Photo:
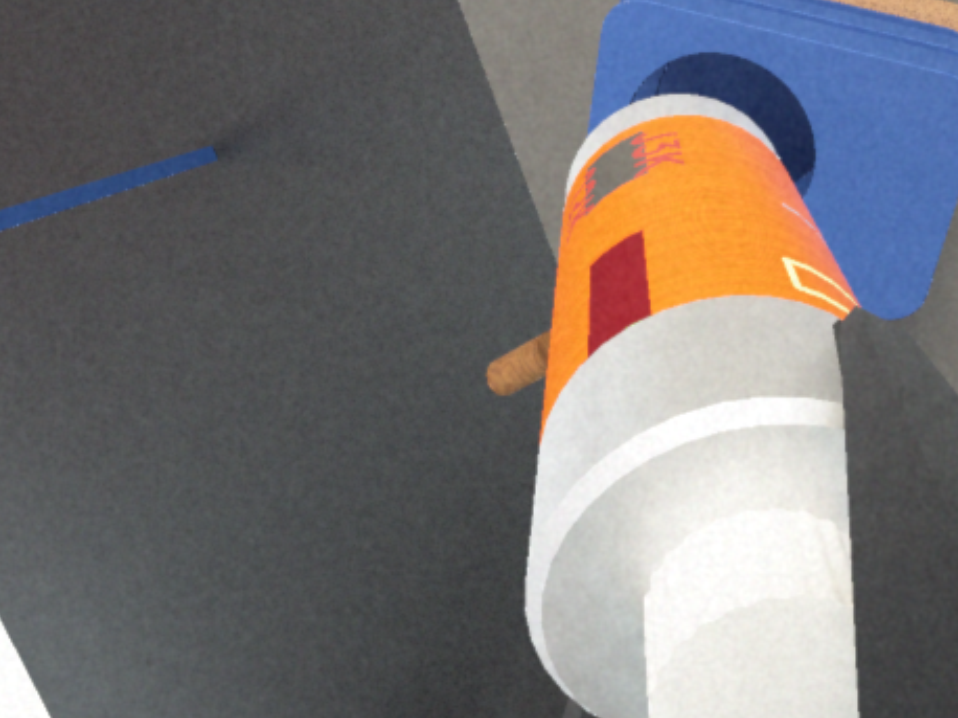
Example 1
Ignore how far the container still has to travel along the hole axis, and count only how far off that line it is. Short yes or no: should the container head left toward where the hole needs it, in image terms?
No
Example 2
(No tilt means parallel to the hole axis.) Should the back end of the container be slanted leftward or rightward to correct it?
It should be slanted leftward.
